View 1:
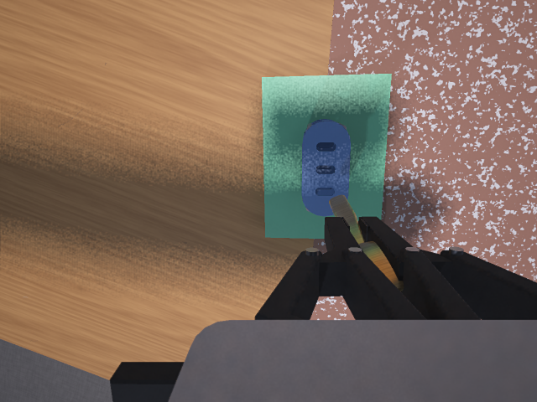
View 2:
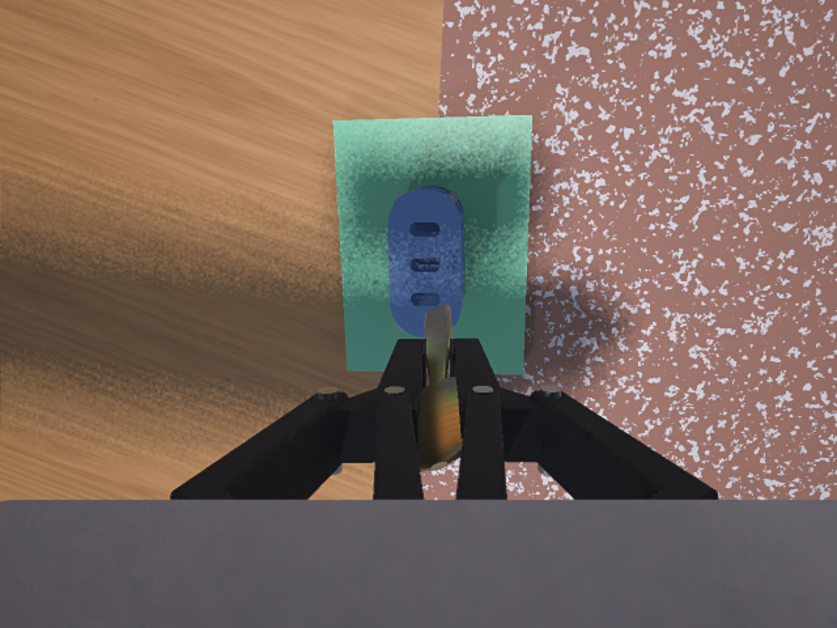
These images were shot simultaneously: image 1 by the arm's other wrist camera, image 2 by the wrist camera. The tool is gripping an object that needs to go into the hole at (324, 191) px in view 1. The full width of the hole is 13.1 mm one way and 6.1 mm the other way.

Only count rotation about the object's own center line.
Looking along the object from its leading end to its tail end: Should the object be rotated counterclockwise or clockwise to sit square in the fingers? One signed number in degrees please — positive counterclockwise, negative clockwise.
24
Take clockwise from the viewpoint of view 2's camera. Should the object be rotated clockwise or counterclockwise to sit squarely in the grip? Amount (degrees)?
clockwise, 24°
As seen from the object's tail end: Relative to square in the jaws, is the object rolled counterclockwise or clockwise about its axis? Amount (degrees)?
counterclockwise, 24°
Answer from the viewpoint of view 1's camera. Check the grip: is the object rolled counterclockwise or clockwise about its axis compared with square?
counterclockwise
